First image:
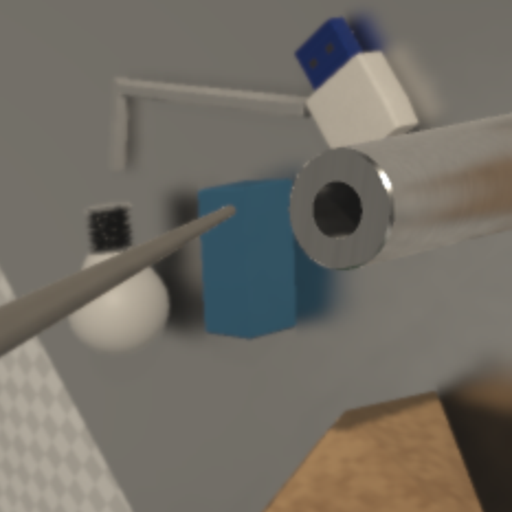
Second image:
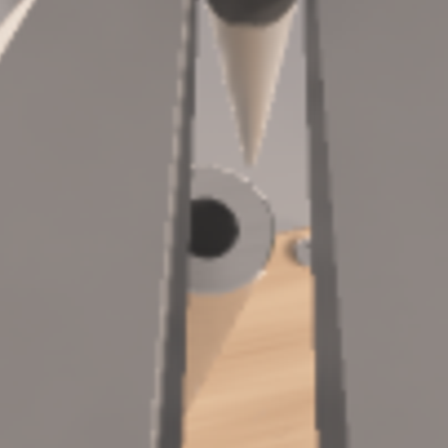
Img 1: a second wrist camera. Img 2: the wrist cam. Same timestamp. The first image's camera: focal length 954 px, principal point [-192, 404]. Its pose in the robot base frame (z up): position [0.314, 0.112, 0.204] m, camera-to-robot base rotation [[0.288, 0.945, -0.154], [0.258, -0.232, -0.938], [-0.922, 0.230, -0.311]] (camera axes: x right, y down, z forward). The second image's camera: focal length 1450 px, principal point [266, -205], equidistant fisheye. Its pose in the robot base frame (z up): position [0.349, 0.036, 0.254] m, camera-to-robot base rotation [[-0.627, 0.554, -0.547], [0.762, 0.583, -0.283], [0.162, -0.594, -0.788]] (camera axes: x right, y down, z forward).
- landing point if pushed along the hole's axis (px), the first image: [333, 188]
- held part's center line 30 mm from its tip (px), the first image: [58, 300]
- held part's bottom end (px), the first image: [231, 210]
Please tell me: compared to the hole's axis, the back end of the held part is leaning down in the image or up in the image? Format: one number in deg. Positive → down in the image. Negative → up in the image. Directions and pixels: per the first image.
12
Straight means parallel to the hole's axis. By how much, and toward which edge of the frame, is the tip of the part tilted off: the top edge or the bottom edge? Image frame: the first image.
12° toward the top edge
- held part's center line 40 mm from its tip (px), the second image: [250, 46]
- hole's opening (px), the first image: [336, 210]
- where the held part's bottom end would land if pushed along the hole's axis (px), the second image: [227, 216]
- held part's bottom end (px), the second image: [250, 160]
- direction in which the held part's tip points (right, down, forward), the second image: [-0.01, 0.47, 0.88]
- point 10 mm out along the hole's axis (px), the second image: [217, 199]
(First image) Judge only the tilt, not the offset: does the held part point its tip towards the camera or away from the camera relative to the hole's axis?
away
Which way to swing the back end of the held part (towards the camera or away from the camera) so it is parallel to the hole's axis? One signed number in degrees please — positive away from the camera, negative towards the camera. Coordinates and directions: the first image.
2
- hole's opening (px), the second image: [206, 228]
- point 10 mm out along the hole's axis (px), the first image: [281, 222]
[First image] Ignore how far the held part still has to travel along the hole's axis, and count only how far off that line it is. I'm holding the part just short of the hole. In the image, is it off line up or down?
up
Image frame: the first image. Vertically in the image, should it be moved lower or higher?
Lower
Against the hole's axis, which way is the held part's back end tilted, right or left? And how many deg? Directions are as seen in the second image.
left, 5 degrees
